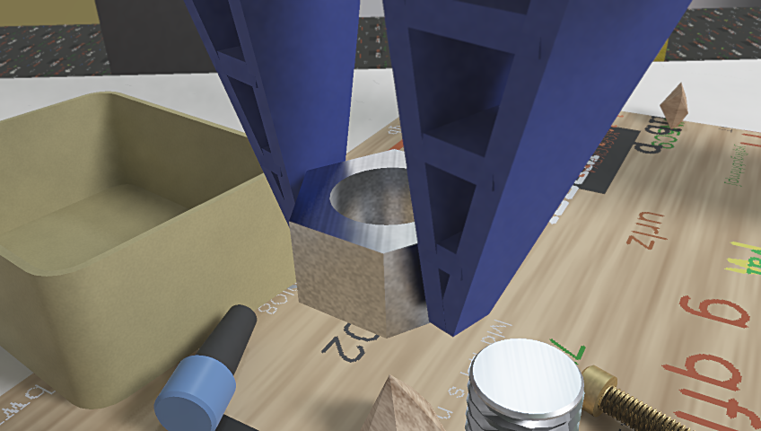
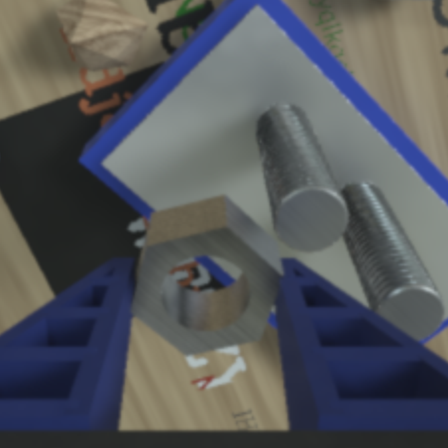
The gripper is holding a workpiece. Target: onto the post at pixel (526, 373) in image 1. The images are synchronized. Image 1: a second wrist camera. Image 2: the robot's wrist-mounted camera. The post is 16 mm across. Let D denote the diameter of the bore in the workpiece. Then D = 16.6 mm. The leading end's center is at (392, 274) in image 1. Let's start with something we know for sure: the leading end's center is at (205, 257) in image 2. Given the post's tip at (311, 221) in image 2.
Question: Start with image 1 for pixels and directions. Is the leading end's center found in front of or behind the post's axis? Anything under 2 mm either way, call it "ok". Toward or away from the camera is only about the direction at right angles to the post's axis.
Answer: behind
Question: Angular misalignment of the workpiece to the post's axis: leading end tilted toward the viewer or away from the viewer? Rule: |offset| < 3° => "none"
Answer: none
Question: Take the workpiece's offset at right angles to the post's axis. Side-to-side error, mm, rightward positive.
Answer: -19.6 mm
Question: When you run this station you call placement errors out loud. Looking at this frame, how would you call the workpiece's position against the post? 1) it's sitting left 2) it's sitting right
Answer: 1
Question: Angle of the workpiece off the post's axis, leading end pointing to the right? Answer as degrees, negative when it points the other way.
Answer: 1
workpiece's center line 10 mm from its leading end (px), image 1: (390, 216)
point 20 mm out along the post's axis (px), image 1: (540, 250)
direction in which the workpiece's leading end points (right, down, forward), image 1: [0.03, 0.86, 0.51]
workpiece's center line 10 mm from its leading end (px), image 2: (205, 284)
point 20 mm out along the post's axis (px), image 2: (326, 269)
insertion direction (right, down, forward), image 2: [0.00, -0.45, 0.89]
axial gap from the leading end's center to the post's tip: 7.4 mm
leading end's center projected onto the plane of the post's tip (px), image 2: (205, 240)
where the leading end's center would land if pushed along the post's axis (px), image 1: (392, 313)
